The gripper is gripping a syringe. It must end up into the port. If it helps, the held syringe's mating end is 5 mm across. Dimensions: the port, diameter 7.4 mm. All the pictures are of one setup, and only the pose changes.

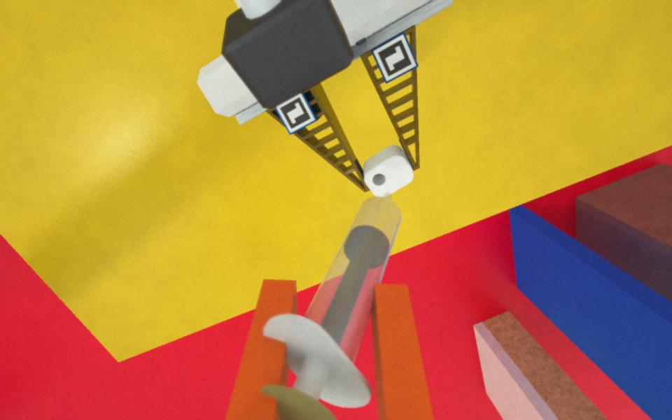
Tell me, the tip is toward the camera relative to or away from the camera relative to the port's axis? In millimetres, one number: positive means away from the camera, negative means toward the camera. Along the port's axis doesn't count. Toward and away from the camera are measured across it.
-6.4
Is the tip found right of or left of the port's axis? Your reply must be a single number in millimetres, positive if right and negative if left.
3.0
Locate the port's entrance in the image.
(379, 179)
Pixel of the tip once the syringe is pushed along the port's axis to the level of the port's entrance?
(382, 168)
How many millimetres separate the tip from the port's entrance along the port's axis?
30.2 mm

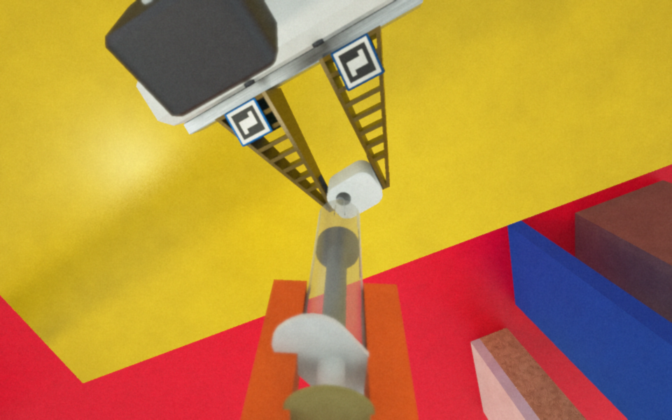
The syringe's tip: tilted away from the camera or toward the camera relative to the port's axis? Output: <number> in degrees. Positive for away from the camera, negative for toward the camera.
0
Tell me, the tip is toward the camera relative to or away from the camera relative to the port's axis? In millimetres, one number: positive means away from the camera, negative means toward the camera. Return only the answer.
0.3
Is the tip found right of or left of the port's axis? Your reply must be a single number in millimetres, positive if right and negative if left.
-1.6
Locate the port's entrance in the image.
(343, 198)
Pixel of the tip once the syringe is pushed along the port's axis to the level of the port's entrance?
(340, 199)
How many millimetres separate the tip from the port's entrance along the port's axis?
1.4 mm

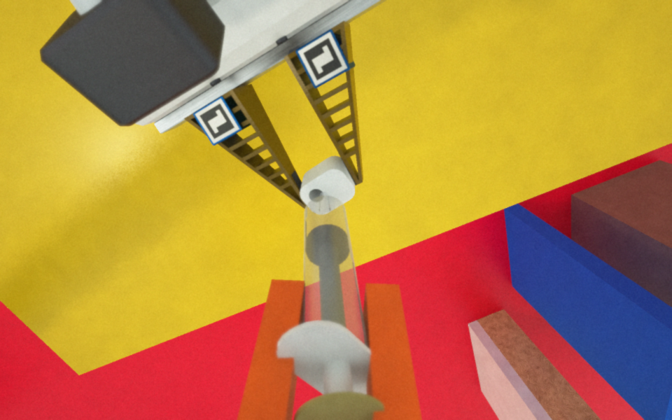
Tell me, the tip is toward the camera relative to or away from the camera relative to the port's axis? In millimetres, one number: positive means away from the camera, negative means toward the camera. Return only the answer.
-1.9
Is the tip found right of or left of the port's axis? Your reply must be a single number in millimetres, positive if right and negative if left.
3.6
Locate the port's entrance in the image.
(316, 195)
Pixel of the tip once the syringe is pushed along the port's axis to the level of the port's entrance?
(324, 193)
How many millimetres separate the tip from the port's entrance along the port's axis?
2.3 mm

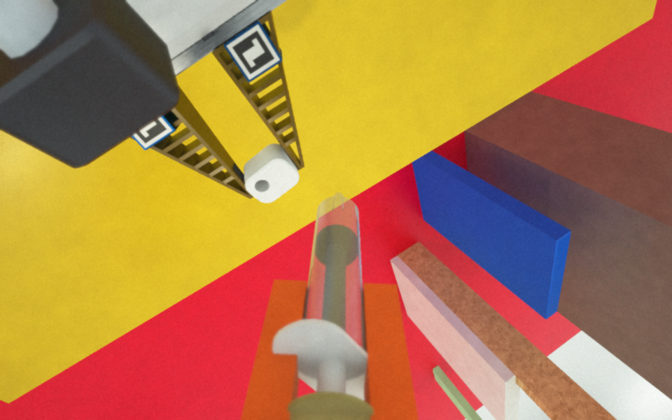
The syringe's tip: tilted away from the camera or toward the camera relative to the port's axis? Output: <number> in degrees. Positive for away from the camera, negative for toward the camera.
10
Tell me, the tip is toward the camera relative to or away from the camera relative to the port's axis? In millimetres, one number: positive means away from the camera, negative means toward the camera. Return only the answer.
6.4
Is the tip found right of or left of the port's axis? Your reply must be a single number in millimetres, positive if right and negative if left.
34.1
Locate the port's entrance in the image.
(262, 186)
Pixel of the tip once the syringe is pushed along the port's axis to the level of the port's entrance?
(330, 177)
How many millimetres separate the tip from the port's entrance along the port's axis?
16.2 mm
